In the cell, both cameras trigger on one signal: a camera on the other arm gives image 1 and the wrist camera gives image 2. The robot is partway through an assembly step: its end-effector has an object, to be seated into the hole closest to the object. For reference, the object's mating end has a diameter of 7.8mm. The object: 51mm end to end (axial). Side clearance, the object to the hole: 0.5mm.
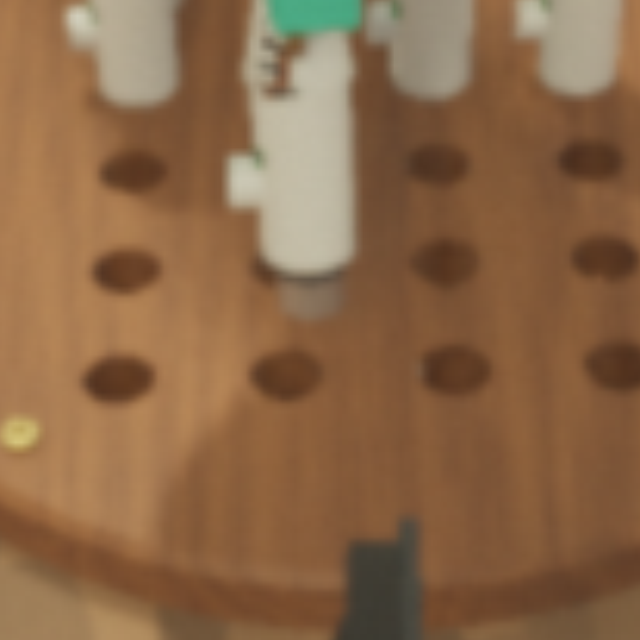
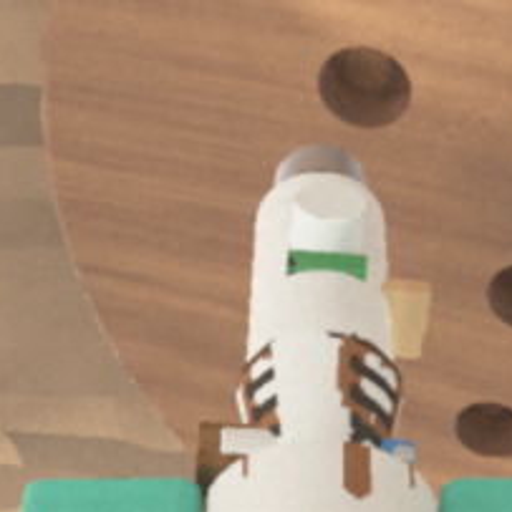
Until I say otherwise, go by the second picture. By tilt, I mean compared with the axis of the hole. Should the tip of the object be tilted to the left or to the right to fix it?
The tip should be tilted to the right.
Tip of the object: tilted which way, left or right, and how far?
12.9° to the left
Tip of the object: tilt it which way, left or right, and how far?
12.9° to the right
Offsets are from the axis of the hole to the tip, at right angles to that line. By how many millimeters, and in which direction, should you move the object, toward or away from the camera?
4 mm toward the camera
